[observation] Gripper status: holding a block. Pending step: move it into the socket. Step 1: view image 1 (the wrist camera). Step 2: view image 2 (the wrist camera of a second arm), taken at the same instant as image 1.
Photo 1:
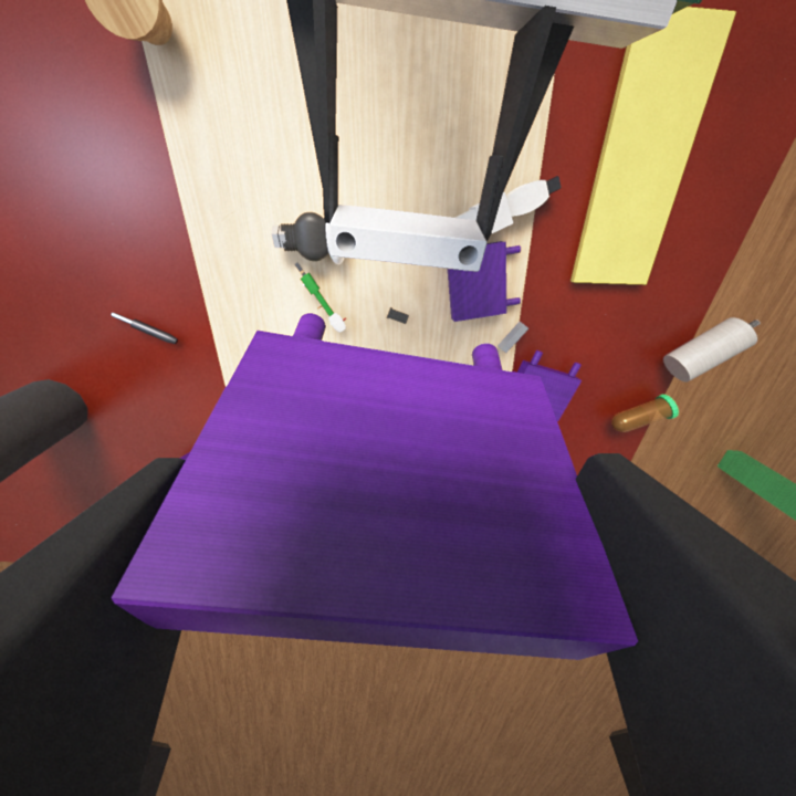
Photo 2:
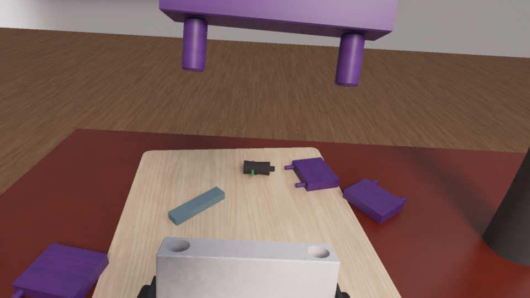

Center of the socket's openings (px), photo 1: x=407, y=249
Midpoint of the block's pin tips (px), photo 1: x=400, y=338
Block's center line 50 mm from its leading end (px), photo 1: x=391, y=525
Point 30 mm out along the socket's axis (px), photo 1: x=409, y=285
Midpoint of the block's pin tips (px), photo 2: x=269, y=78
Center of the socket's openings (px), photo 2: x=249, y=248
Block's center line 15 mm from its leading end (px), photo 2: x=274, y=25
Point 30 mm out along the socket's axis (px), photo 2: x=255, y=159
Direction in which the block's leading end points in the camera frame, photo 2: [-0.10, 0.98, 0.17]
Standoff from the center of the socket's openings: 54.0 mm
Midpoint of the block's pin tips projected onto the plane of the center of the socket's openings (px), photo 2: x=256, y=244
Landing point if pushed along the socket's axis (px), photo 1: x=400, y=256

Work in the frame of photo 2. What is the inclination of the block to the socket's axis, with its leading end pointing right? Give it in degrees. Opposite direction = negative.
-1

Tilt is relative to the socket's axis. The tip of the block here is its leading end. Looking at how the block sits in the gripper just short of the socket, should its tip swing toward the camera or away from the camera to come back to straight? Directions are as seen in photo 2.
Its tip should swing 3° away from the camera.

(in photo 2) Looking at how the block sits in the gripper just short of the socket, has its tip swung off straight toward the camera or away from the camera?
Its tip has swung 3° toward the camera.

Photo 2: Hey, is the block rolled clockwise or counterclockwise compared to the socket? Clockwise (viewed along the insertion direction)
Clockwise

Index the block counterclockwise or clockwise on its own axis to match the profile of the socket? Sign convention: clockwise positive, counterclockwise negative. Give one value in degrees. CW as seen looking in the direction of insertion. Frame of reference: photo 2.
-4

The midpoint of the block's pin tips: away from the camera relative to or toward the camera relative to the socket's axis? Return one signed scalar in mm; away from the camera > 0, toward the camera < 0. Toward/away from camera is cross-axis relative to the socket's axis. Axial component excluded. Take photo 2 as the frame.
3.2

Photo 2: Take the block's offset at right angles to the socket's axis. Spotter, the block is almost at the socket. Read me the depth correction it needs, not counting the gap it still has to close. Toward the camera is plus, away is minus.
+3.2 mm

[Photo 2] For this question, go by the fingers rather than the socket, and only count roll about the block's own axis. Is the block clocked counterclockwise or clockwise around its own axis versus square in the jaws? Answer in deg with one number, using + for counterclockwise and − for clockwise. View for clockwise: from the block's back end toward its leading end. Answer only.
-10

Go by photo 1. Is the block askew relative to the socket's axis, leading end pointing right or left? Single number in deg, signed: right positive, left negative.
2

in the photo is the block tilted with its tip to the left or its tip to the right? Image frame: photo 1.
right

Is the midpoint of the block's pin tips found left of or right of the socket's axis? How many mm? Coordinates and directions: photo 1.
Left, 2.9 mm

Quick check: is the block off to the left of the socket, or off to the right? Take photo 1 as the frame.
It's off to the left.
